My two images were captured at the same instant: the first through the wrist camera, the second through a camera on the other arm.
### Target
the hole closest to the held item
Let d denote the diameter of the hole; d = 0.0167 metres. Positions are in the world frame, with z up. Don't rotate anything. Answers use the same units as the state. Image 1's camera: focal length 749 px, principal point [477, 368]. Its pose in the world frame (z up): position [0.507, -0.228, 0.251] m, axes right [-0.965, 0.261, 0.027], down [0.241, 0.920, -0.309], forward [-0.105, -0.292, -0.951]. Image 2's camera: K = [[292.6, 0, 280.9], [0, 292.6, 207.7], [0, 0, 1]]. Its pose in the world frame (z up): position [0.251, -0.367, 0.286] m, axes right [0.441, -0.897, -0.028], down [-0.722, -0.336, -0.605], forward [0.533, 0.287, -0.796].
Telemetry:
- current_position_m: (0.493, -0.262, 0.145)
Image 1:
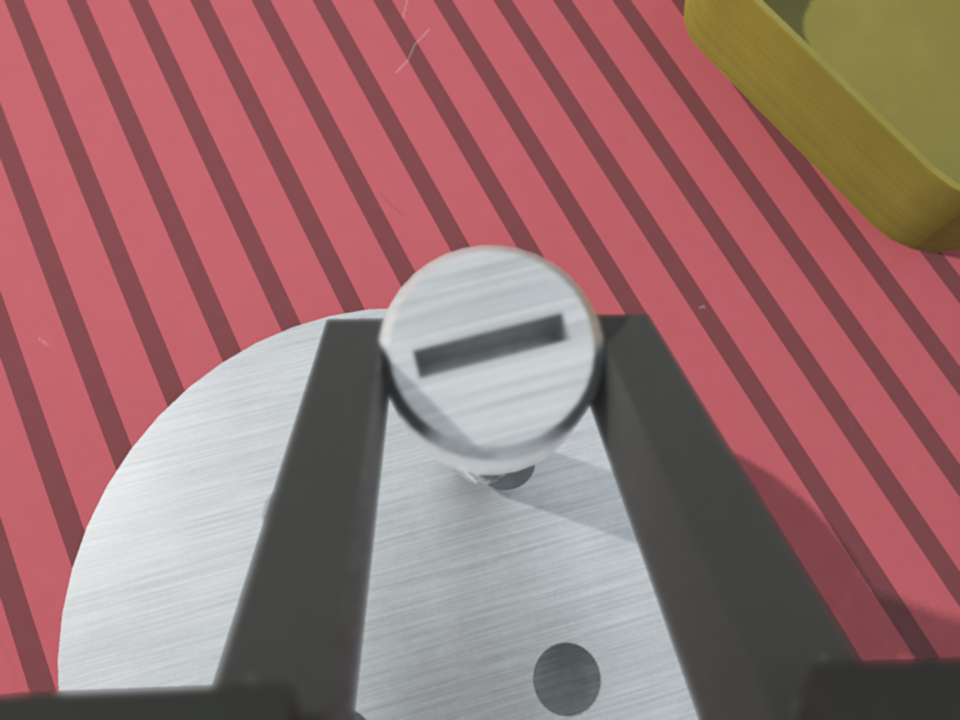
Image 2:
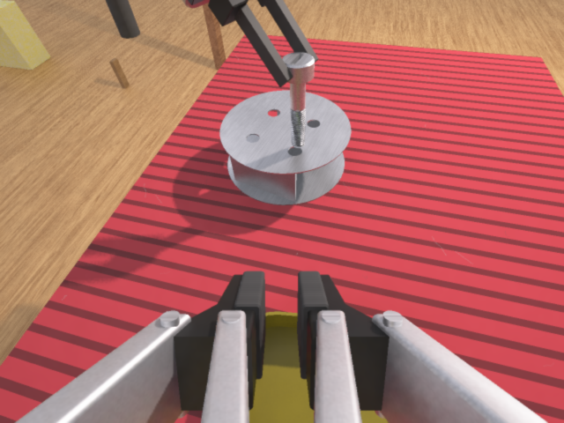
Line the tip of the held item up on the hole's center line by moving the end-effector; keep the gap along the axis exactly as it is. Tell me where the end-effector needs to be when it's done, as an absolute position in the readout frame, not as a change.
(0.487, -0.261, 0.145)
